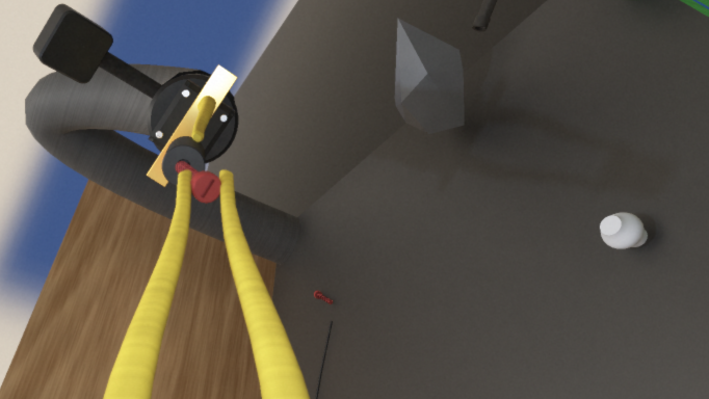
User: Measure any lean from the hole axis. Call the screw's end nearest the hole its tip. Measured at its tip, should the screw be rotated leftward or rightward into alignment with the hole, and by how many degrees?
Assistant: Rightward, 16°

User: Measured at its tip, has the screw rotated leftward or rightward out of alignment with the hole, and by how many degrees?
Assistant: Leftward, 16°

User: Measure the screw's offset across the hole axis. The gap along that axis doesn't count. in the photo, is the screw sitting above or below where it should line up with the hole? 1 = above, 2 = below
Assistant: 1

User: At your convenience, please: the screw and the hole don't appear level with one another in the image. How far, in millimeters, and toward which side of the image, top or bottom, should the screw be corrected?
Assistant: Toward the bottom, 3.5 mm
